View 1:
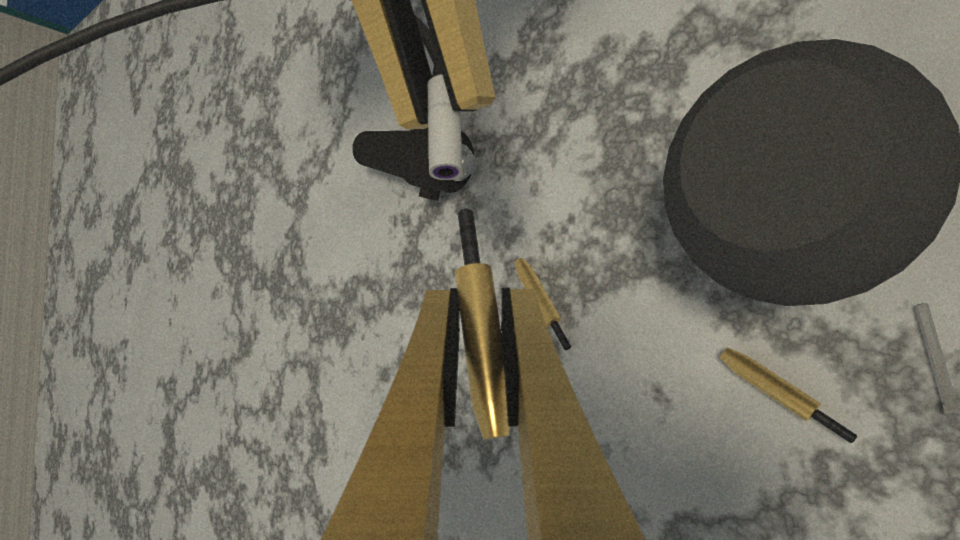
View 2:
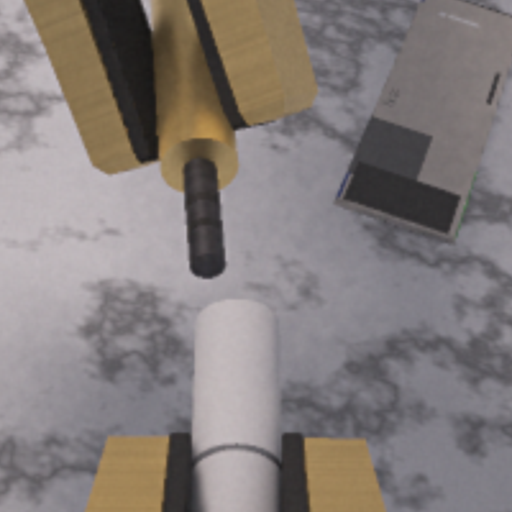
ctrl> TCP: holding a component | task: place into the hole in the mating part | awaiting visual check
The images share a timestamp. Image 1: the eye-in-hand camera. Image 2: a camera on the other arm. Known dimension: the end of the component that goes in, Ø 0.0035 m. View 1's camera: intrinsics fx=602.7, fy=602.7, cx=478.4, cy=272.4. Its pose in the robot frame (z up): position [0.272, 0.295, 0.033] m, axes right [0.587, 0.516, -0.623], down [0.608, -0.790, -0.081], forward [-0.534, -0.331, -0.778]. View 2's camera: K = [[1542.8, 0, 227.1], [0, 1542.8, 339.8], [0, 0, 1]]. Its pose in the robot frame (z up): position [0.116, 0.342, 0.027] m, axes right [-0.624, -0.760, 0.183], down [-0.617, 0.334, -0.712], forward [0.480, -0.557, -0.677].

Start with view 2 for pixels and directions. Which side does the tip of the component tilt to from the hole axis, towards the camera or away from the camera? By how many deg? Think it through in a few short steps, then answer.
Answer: Tip at (208,270)
30 mm back along its center line: (190,62)
If it were straight, that would be at (213,52)
The difference has a component of 9.8 px away from the camera
At about 7.08 px/mm, that's 9.8 / 7.08 = 1.4 mm
Its back end leans asin(1.4 / 30) = 3° that way, so its tip points towards the camera
=> Towards, 3°
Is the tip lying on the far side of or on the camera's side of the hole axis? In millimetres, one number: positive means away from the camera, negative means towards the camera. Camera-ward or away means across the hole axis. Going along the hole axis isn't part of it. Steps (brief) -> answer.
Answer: View 2: tip at (208,270), hole at (237,325)
View 1: tip at (465,210), hole at (445,172)
Let g be the gap along the axis, d the offset away from view 2's camera, and s the offset to the right in view 2
s ≈ -2.8 mm
In view 2 it looks 5.1 mm out along the axis: 0.79 g - 0.61 d - 0.01 s = 5.1
In view 1 it looks 8.5 mm out along the axis: 0.87 g + 0.41 d + 0.26 s = 8.5
Solving: g = 9.0 mm, d = 3.4 mm
=> 3.4
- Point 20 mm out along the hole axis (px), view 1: (447,255)
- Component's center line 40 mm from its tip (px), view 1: (490,392)
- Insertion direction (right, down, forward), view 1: [-0.04, -0.94, 0.34]
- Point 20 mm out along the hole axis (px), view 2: (238,161)
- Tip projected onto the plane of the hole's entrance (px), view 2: (206,347)
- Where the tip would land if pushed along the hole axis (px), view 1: (463,174)
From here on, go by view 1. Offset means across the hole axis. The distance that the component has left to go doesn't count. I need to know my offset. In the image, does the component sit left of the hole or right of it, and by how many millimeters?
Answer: Right of it, 4.0 mm
